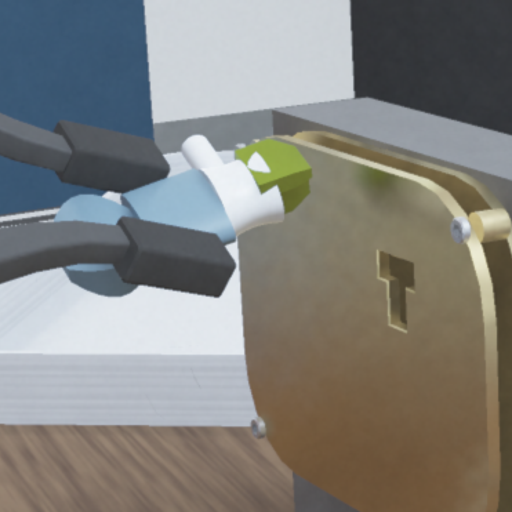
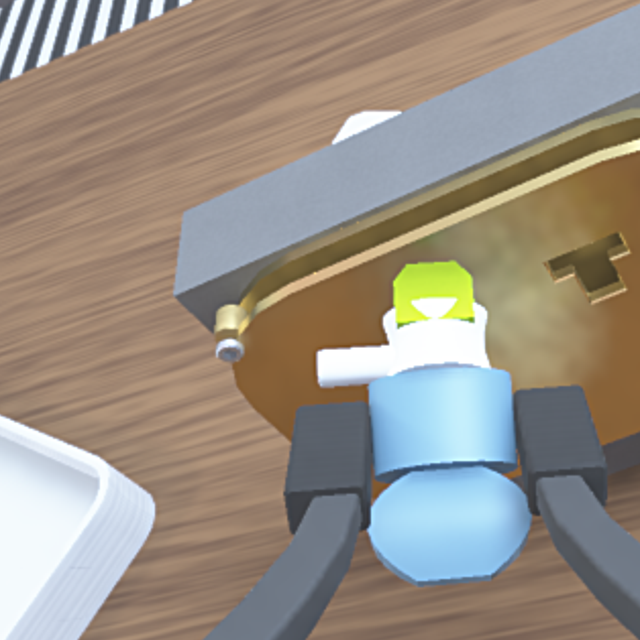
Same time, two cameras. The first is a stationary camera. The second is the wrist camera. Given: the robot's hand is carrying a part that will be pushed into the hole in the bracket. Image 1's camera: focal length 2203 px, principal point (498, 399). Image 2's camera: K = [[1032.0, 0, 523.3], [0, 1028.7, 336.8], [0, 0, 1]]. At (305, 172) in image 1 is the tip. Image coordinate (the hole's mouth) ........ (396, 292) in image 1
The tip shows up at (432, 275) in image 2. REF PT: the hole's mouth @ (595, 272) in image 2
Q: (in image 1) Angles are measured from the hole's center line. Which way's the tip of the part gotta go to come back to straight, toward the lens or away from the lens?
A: Away
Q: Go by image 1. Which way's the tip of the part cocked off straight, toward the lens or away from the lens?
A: Toward
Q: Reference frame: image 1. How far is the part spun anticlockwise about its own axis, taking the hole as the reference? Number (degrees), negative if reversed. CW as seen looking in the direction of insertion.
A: -24
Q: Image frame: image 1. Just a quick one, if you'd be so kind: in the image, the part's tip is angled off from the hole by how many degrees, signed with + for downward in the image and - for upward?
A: -11°
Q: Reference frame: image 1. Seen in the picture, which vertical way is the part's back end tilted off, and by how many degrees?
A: Down, 11°
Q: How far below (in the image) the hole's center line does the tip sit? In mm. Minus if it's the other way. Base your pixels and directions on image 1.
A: -22.5
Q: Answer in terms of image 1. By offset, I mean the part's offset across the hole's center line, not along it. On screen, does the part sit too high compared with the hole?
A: Yes
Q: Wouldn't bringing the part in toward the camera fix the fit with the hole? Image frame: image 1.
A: Yes
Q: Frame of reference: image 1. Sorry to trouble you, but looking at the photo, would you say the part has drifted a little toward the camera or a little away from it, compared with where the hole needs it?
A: away
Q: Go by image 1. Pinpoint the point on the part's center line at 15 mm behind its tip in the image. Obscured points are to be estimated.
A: (224, 201)
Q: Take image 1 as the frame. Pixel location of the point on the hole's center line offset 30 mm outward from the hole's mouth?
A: (234, 321)
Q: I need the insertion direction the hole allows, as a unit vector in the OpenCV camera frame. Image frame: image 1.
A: [0.85, -0.18, 0.50]
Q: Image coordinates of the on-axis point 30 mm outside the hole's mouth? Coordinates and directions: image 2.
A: (635, 423)
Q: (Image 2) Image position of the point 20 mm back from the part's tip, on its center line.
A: (441, 401)
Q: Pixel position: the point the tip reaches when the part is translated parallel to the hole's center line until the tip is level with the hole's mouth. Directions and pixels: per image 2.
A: (428, 247)
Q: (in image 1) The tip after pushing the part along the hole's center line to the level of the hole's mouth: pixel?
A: (335, 168)
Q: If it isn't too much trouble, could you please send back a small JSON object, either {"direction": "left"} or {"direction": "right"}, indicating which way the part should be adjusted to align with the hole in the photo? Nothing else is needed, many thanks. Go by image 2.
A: {"direction": "right"}
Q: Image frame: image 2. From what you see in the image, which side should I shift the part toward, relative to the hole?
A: The right
